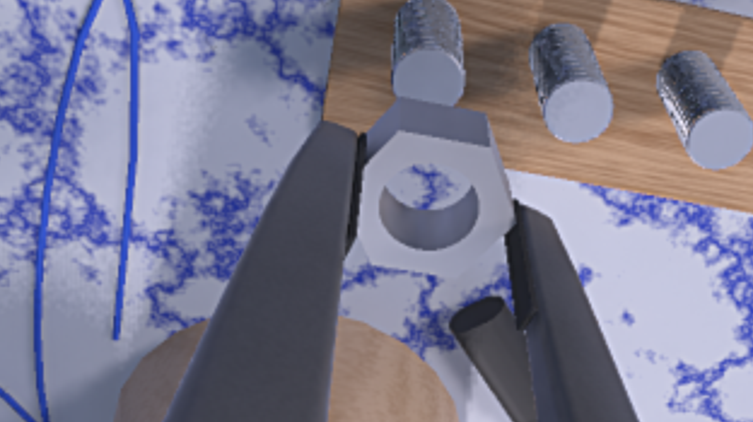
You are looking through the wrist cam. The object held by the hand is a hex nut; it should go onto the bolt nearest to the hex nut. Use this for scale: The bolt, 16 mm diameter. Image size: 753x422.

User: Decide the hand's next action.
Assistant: It's lined up and straight, so push it straight on.

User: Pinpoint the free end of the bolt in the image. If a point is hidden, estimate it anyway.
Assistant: [427, 82]

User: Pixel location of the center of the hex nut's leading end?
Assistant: [428, 169]

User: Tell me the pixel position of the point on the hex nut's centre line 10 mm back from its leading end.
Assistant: [429, 197]

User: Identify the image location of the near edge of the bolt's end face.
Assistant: [427, 49]

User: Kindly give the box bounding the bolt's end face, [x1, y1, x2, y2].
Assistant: [393, 49, 462, 113]

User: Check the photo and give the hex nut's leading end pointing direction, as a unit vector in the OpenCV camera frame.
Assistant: [-0.07, -0.53, 0.85]

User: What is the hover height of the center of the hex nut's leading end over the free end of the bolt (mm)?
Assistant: 39 mm

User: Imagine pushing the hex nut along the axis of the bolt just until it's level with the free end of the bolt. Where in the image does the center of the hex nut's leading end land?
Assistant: [428, 82]

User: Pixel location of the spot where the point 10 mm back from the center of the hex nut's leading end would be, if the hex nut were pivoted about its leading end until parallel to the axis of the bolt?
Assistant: [428, 197]
